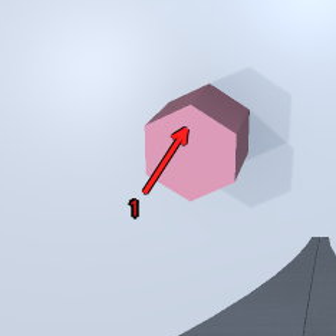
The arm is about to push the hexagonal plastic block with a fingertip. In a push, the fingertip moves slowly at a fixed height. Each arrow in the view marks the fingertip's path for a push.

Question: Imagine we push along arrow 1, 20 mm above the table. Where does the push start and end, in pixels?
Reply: From (145, 191) to (185, 130)

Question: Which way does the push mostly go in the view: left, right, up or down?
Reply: up

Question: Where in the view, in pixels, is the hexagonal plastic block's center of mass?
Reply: (200, 140)

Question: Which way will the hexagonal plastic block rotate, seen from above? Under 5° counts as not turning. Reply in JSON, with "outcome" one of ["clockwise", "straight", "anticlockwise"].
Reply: {"outcome": "clockwise"}
